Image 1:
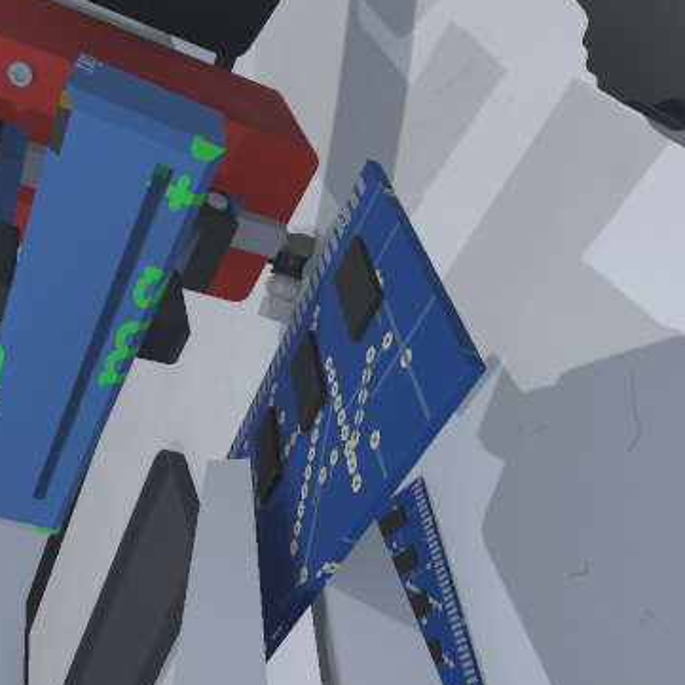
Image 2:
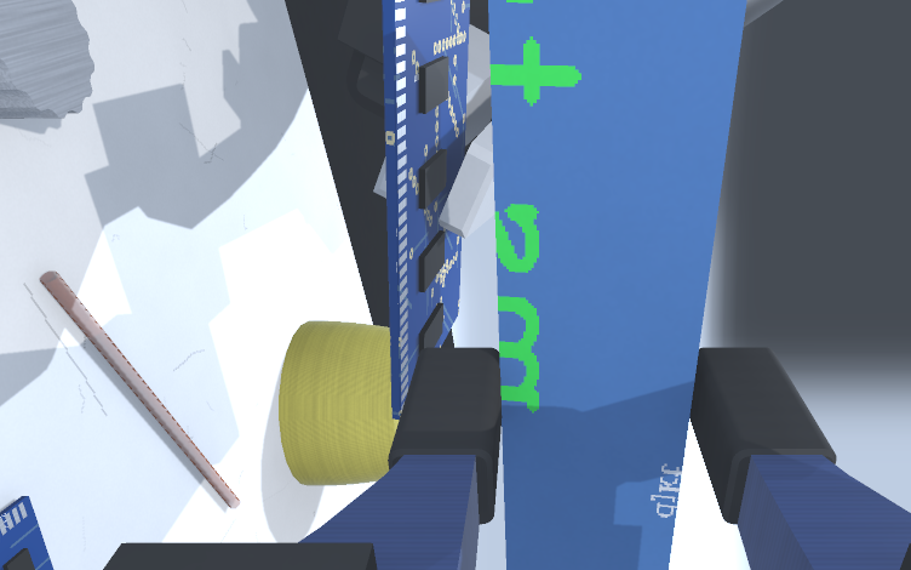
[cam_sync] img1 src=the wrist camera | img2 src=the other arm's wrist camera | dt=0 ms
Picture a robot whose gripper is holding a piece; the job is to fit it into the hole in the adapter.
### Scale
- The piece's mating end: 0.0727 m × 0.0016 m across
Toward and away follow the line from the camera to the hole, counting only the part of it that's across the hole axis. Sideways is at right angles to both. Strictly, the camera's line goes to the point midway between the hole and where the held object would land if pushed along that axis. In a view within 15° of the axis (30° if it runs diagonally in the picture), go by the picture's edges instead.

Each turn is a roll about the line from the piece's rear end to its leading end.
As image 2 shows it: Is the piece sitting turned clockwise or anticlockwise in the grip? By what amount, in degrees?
anticlockwise, 21°

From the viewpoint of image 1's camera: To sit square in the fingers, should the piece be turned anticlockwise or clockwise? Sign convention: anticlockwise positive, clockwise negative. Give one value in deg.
21

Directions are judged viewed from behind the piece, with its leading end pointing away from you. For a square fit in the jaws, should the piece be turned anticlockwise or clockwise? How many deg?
anticlockwise, 21°

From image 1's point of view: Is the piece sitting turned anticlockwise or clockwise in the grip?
clockwise
